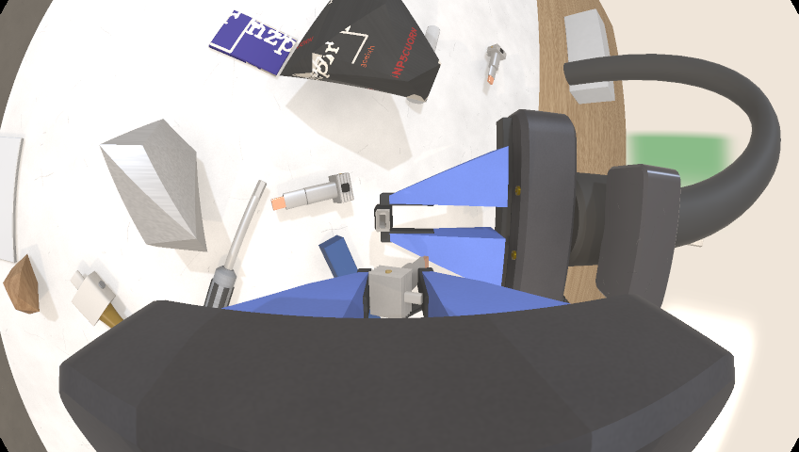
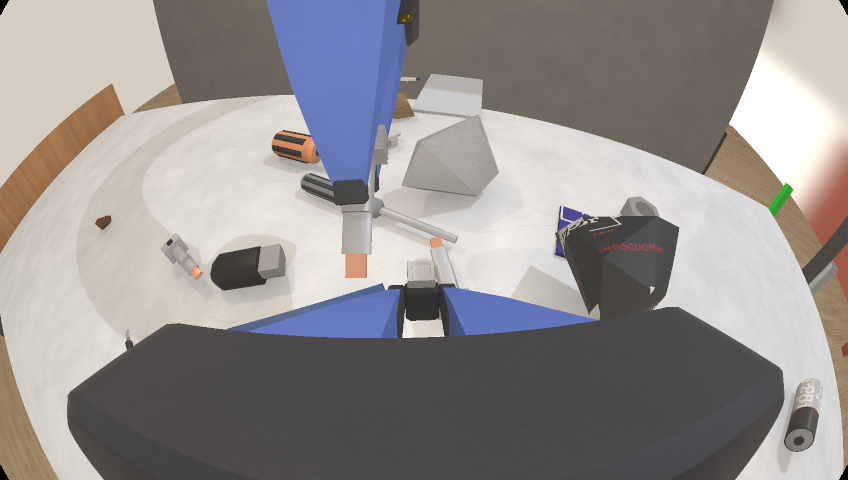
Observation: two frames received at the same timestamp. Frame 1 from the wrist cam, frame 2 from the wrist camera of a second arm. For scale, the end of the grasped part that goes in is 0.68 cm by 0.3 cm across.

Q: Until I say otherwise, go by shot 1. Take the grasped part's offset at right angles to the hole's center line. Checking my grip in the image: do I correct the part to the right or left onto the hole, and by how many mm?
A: Left, 22.6 mm
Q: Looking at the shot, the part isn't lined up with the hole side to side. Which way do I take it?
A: Left
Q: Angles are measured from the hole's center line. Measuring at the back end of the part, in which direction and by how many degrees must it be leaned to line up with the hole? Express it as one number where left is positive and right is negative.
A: -24°
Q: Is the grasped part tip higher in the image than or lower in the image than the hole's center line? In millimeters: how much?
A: Lower, 20.8 mm
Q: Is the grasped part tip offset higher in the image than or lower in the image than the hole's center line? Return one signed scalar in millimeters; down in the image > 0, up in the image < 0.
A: 20.8
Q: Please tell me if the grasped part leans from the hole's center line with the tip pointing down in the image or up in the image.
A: Down
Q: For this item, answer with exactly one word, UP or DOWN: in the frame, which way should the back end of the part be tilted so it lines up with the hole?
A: DOWN
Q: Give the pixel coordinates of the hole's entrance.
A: (382, 221)
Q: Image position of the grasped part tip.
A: (426, 262)
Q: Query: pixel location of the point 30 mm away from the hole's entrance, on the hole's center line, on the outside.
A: (379, 233)
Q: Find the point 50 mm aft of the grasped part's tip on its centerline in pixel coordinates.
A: (385, 297)
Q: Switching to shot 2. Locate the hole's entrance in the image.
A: (420, 263)
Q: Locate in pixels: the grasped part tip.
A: (356, 278)
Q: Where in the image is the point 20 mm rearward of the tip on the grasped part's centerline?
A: (357, 216)
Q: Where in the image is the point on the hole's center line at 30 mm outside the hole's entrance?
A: (418, 186)
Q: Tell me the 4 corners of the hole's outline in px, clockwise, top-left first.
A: (411, 262), (430, 261), (430, 265), (411, 265)
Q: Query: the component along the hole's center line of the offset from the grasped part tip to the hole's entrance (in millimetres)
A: 4.3 mm
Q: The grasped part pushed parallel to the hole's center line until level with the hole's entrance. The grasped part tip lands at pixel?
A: (357, 290)
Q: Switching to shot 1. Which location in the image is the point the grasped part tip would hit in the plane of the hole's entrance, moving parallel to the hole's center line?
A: (425, 259)
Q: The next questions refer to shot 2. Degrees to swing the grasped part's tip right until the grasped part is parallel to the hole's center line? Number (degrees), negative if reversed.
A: 4
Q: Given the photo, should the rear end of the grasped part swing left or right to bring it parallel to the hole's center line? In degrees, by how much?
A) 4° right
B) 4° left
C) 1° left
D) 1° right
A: B
